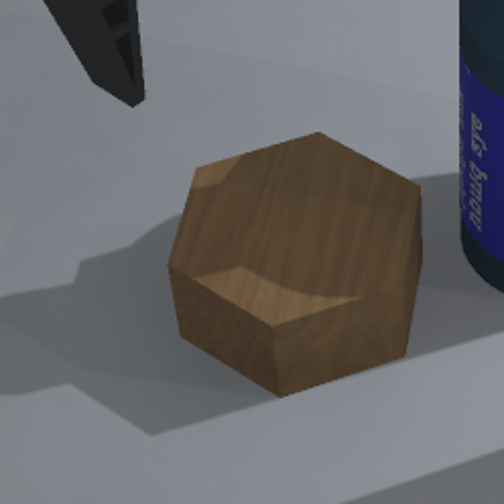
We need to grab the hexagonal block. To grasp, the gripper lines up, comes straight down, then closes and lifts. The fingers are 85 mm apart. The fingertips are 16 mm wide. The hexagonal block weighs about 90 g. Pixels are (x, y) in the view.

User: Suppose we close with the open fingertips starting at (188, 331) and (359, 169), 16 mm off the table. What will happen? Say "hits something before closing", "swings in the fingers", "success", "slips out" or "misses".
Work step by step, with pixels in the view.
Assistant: Way in: clear.
The fingers overlap it by 18 mm from their tips.
Width at the pads: 71 mm
Once gripped, the pads press on it head-on.
Weight: about 90 g
Center of mass: (300, 261), 10 mm horizontally from the middle of where it's gripped
The pads can hold that.
Answer: success
